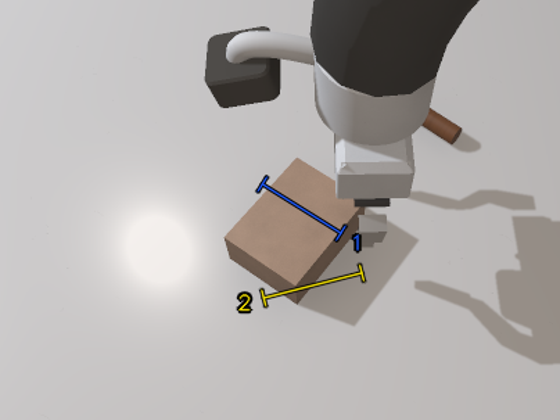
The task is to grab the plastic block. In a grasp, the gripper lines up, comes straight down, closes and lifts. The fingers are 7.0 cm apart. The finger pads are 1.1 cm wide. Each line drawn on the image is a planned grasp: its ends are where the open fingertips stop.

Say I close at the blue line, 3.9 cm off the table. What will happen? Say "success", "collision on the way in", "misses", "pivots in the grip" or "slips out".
misses
